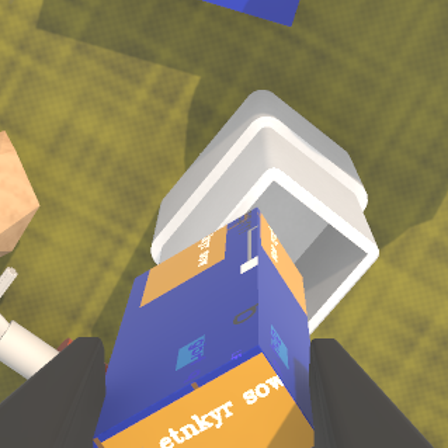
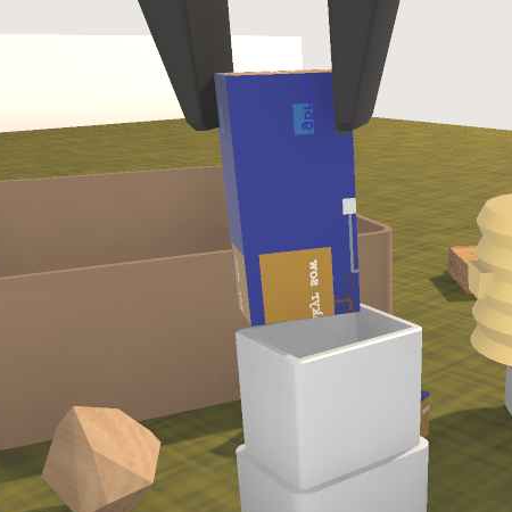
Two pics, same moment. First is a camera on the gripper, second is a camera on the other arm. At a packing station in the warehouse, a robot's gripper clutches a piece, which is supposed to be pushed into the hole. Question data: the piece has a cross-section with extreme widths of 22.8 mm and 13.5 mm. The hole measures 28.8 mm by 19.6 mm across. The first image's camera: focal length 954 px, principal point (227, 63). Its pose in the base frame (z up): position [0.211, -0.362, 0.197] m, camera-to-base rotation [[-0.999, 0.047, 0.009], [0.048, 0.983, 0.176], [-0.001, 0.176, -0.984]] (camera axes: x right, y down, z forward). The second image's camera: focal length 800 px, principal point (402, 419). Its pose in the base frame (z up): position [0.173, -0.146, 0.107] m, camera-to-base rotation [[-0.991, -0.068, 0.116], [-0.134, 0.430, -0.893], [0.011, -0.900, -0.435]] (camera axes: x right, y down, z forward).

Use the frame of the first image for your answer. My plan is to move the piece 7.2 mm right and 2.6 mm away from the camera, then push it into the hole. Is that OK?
No. Turn the piece 19.2 deg counterclockwise, as seen from its rear end. Then make that move, and guide it straight in.

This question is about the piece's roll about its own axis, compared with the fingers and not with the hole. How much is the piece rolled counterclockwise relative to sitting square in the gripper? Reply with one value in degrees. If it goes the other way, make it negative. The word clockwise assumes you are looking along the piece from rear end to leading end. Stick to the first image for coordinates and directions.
31.6
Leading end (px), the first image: (218, 277)
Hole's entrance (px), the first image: (264, 283)
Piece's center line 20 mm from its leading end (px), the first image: (213, 335)
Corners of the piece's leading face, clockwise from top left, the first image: (135, 278), (257, 206), (302, 276), (180, 345)
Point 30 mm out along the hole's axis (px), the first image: (272, 376)
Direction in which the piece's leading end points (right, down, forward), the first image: [0.03, -0.18, 0.98]
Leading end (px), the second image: (298, 309)
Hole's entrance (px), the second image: (329, 329)
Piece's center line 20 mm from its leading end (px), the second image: (291, 212)
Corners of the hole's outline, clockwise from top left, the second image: (244, 331), (356, 304), (413, 326), (298, 358)
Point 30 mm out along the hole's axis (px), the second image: (325, 179)
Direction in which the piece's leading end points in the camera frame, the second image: [0.02, 0.90, 0.44]
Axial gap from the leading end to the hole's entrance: 3.0 mm
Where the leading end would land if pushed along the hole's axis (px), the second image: (299, 323)
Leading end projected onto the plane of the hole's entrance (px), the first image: (218, 270)

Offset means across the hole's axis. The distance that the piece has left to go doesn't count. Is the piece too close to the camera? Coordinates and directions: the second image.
No.
